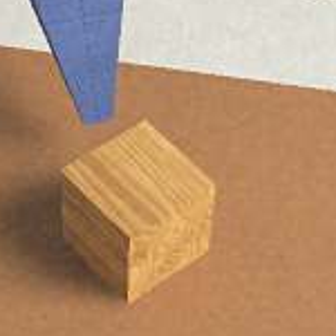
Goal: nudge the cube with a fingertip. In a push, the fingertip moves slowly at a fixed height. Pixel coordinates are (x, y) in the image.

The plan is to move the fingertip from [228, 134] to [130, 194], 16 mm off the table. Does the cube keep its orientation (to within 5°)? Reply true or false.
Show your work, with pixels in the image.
In the image, it goes mostly left.
The center of mass is at [136, 211]. Projected to the push's height, it's at [136, 223].
The push's line passes above the center of mass.
Pushing left, above the center of mass, turns it counterclockwise.
Answer: false
